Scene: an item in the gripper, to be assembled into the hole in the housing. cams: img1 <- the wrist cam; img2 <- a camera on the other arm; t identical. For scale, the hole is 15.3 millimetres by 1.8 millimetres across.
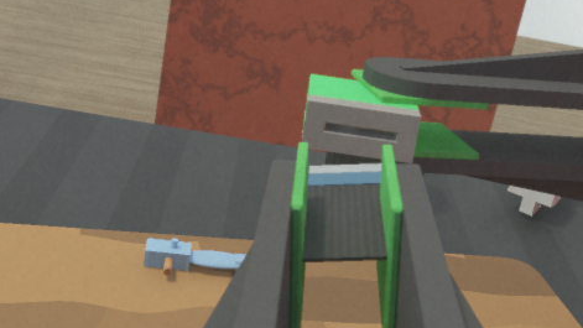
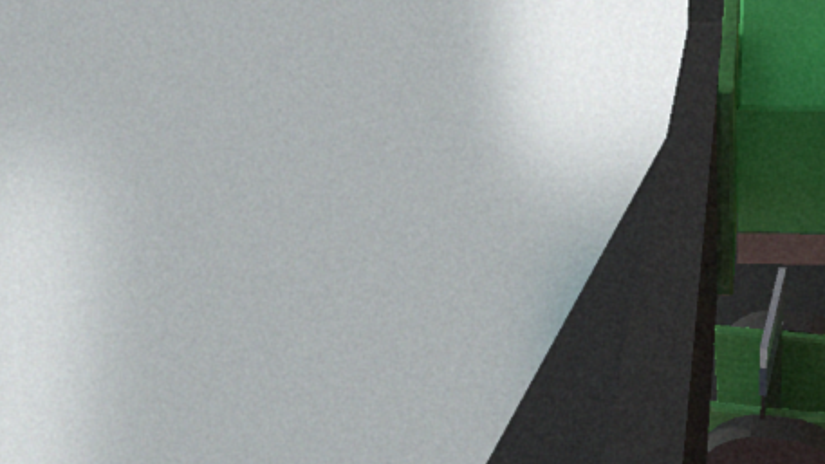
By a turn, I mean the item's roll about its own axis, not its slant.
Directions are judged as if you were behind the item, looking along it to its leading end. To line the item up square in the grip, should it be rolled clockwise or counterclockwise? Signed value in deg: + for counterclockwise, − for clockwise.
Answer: -4

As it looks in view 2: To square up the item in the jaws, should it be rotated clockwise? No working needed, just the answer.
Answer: No

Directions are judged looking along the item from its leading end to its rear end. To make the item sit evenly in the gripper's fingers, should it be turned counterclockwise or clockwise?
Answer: Counterclockwise

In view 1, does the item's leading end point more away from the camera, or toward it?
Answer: Away

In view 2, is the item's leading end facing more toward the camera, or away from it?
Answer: Toward
